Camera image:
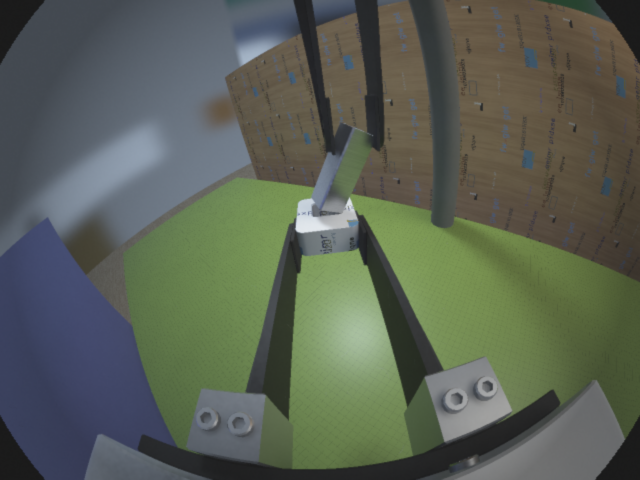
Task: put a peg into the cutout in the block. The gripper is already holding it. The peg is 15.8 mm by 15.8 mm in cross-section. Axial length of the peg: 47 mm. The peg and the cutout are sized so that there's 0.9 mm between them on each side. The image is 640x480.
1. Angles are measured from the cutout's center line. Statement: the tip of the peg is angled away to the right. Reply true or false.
false
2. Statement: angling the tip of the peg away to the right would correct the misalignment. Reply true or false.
true
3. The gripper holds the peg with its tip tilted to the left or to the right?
The tip is tilted to the left.
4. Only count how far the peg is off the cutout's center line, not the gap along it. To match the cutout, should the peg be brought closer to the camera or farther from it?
Farther
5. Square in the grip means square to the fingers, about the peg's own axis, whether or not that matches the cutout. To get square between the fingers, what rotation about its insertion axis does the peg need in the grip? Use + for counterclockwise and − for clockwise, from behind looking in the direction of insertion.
-20°
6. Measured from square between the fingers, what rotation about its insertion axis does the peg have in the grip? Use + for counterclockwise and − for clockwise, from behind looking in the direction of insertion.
20°
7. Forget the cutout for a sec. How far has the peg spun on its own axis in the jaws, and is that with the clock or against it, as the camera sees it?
20 degrees against the clock
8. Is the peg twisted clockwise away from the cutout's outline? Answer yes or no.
No
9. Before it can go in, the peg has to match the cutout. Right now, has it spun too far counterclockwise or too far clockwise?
counterclockwise
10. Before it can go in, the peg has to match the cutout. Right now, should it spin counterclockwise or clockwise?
clockwise
